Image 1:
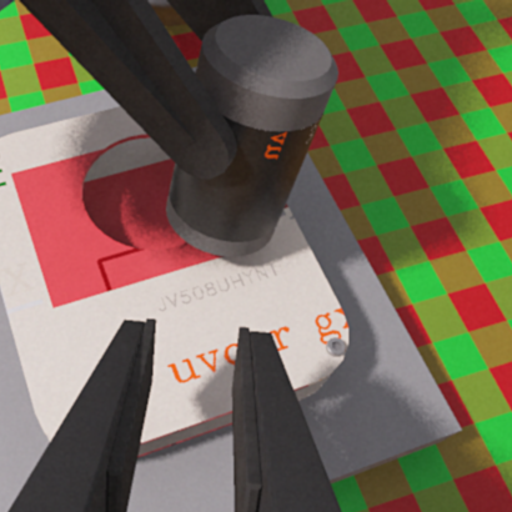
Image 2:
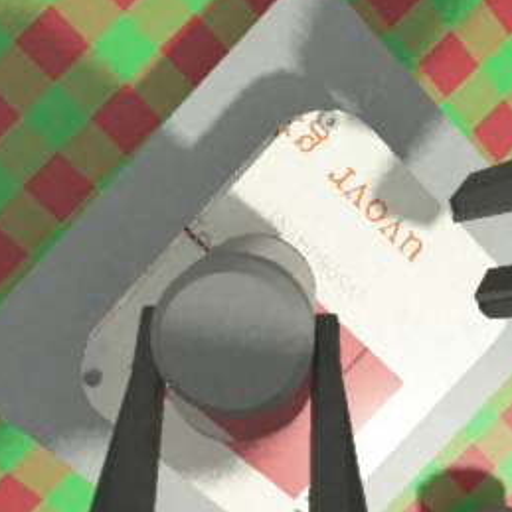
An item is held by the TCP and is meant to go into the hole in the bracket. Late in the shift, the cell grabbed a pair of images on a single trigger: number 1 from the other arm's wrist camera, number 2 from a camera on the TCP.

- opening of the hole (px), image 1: (151, 189)
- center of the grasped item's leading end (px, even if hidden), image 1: (218, 221)
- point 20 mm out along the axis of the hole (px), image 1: (152, 134)
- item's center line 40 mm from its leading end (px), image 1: (267, 67)
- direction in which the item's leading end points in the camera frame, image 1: [-0.16, 0.62, 0.77]
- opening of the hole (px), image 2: (243, 372)
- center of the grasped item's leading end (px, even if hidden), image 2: (257, 291)
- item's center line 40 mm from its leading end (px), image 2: (233, 335)
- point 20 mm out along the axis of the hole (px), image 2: (258, 402)
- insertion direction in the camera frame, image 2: [-0.20, -0.22, 0.95]
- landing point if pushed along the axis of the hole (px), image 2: (254, 289)
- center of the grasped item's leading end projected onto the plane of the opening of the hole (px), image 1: (217, 228)
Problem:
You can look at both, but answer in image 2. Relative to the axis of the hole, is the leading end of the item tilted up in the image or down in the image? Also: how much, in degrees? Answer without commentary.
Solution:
down, 1 degree
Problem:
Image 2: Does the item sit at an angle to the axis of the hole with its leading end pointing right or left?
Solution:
right
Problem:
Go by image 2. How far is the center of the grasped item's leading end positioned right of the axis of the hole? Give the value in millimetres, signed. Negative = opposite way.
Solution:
2.7
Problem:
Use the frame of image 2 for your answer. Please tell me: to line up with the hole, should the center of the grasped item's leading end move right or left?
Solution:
left
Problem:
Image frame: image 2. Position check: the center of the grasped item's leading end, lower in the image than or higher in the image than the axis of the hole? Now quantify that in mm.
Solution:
higher, 18.8 mm
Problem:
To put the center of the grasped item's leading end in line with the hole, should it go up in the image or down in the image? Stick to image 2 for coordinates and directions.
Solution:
down
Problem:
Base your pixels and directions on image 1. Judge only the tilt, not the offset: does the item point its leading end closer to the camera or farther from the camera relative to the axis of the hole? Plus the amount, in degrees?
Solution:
closer, 14 degrees
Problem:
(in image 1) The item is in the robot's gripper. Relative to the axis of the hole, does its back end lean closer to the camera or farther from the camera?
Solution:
farther
